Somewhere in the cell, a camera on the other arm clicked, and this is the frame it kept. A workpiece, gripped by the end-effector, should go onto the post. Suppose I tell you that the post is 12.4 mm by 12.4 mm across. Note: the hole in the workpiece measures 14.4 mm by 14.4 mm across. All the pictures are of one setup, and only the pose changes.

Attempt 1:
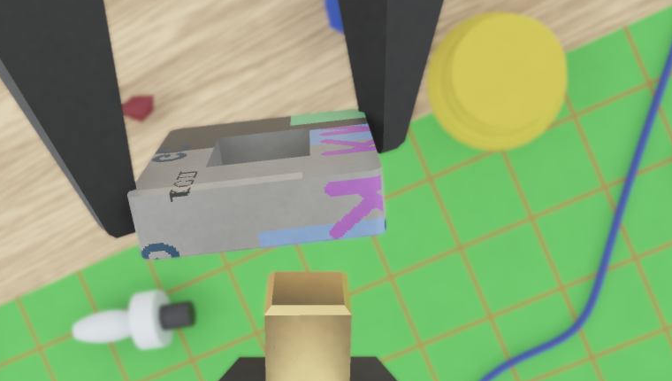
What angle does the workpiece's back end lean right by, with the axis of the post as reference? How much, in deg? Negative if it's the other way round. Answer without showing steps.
-6.8
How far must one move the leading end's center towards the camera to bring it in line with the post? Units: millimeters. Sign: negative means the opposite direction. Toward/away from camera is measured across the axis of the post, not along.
+6.2
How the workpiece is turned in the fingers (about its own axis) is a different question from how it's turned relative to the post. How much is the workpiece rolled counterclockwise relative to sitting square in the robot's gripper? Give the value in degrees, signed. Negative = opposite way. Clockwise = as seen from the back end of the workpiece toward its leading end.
-32.0
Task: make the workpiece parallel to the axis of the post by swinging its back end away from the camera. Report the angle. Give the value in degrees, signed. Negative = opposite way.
-0.5
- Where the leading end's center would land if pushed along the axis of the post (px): (270, 269)
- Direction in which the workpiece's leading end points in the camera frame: [0.11, 0.92, 0.37]

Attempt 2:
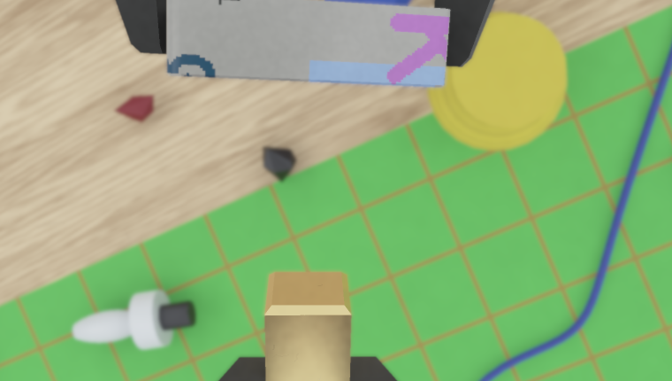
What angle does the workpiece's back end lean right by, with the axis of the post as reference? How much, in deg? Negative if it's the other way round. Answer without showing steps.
+2.3
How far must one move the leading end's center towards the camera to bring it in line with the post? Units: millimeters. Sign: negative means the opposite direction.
+2.7
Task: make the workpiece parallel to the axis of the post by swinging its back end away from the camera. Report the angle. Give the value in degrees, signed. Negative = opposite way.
-10.8
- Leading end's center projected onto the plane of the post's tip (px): (294, 279)
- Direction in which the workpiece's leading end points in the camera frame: [-0.05, 0.98, 0.20]
